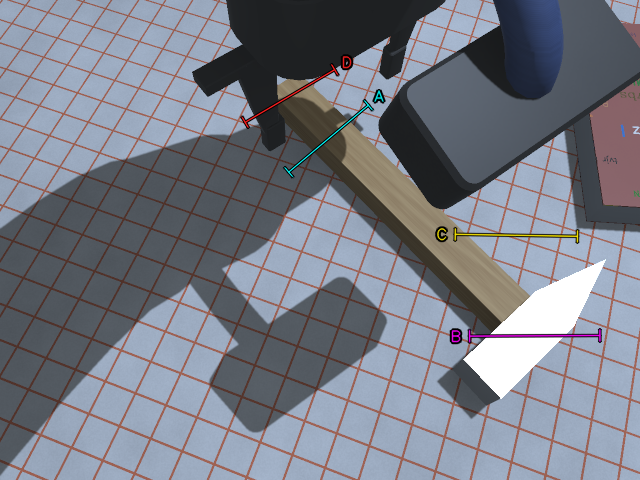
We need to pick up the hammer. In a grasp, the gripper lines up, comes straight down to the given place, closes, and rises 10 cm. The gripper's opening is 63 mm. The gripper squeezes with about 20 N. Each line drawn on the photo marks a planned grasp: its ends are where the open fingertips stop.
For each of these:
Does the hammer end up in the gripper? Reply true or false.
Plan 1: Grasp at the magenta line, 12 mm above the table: true
